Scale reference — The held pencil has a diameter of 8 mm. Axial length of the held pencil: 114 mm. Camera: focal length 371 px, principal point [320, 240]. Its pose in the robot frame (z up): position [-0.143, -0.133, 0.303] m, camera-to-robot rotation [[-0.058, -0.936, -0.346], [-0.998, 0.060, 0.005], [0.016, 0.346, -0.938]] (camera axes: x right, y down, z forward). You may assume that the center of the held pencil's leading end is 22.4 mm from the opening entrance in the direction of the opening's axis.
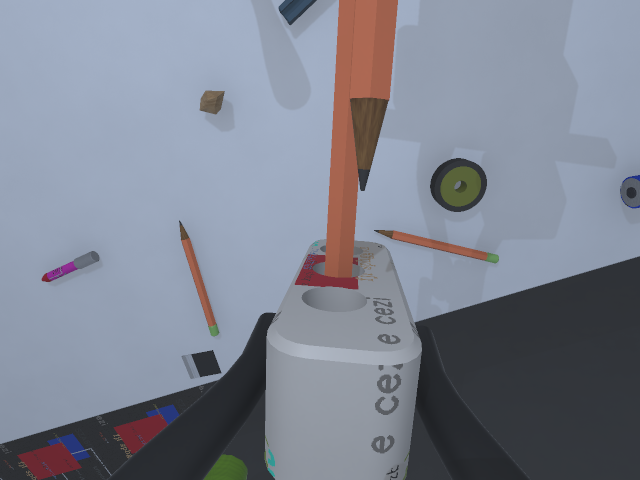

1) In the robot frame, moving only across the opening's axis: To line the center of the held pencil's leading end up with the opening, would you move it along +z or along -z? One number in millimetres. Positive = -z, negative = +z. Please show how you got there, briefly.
Move right ≈ -4.1 mm, along [-0.09, -0.99, 0.11]
Move farther from the camera ≈ 0.8 mm, along [-0.13, -0.10, -0.99]
z: -4.1 × 0.11 + 0.8 × -0.99 = -1.2 mm
Final answer: 1.2
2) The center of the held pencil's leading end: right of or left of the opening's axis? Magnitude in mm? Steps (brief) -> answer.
Leading end at [362, 190], opening at [334, 298]
Gap along the axis ≈ 22.4 mm
Pushed straight in, it lands at [354, 301]
Its miss has a component of 20.1 px right
Scale that way ≈ 4.91 px/mm
Offset = 20.1 / 4.91 = 4.1 mm
Final answer: 4.1 mm right
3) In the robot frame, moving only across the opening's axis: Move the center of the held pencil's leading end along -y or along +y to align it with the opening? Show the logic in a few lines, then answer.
Move right ≈ -4.1 mm, along [-0.09, -0.99, 0.11]
Move farther from the camera ≈ 0.8 mm, along [-0.13, -0.10, -0.99]
y: -4.1 × -0.99 + 0.8 × -0.1 = 4.0 mm
Final answer: +y
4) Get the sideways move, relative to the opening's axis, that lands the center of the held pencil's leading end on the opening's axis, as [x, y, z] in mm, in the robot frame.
[0.3, 4.0, -1.2]
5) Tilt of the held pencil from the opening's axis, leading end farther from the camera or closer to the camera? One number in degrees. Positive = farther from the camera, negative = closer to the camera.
0
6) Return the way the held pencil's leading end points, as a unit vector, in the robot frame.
[-0.99, 0.11, 0.12]
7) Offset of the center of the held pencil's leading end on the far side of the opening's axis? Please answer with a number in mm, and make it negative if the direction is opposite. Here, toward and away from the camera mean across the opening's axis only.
-0.8
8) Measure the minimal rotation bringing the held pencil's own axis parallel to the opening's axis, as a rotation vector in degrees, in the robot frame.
[0, 0, 0]
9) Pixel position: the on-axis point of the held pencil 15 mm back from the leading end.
[368, 106]
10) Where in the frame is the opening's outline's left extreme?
[301, 295]
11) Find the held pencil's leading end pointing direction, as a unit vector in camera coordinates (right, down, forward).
[-0.05, 0.97, 0.23]
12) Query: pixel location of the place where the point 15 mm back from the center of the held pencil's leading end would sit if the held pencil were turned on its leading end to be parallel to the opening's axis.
[368, 106]
